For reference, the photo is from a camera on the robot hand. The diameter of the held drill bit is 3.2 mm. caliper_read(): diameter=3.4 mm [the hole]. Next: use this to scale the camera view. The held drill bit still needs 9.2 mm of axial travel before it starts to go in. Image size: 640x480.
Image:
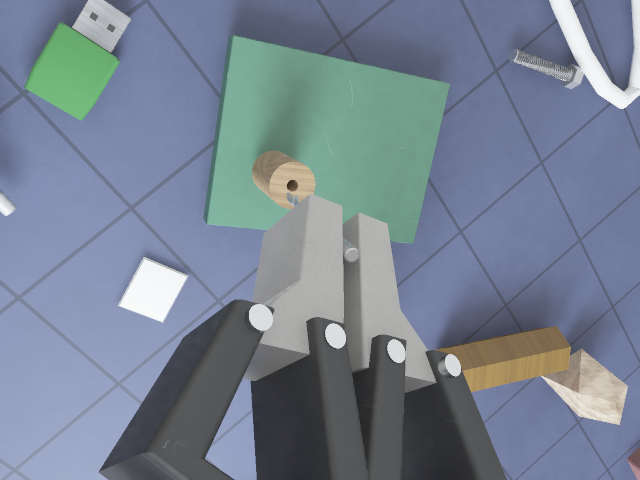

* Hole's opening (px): [292, 185]
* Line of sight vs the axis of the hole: 20°
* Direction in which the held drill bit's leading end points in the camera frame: [-0.30, -0.31, 0.90]
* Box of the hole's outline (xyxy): [287, 179, 298, 191]
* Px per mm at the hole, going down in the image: 3.3
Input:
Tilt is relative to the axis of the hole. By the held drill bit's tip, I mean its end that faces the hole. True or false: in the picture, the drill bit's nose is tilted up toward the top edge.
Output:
True
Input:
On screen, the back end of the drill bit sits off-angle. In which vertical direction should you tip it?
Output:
Up
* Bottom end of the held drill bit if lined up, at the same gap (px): [301, 191]
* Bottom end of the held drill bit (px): [290, 196]
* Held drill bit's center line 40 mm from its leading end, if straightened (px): [343, 235]
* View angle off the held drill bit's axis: 21°
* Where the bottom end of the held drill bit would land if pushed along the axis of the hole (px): [282, 189]
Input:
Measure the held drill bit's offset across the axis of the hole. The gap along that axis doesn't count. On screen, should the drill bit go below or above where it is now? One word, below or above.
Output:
above
